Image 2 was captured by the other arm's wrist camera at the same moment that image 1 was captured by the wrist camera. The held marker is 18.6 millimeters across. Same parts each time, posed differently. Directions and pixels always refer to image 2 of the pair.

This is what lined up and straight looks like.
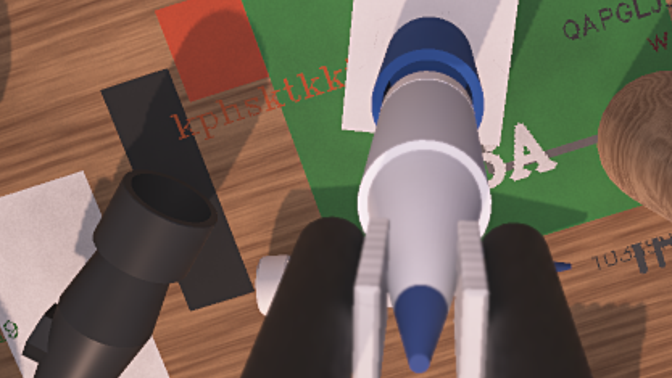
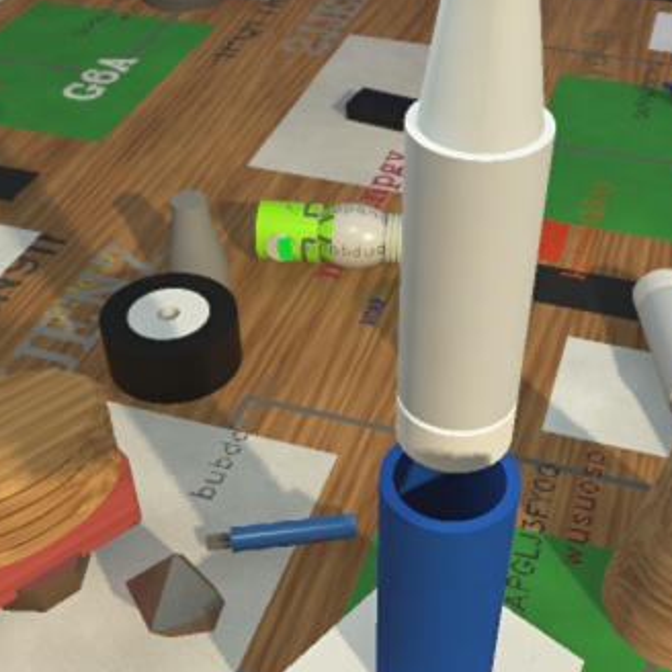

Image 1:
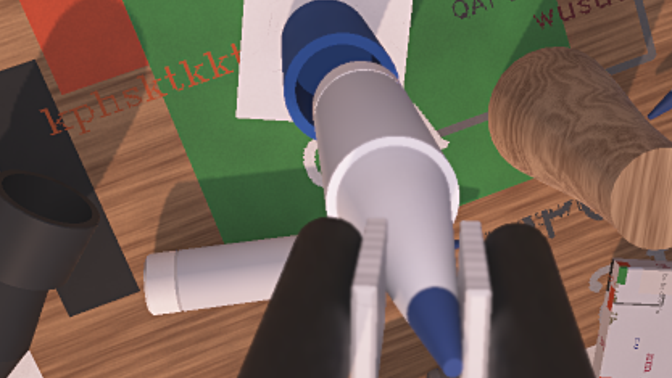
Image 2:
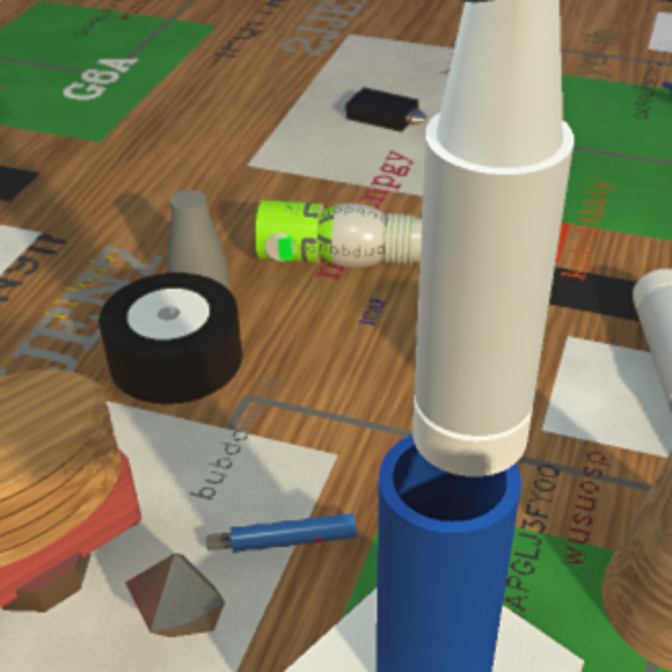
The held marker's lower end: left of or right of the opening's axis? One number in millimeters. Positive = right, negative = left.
2.6
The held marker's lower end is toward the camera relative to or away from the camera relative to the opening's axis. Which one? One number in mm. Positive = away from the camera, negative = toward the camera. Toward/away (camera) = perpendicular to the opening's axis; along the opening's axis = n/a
1.7
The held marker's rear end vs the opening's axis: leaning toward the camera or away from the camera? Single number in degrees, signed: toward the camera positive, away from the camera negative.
0.6
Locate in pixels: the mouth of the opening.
(449, 477)
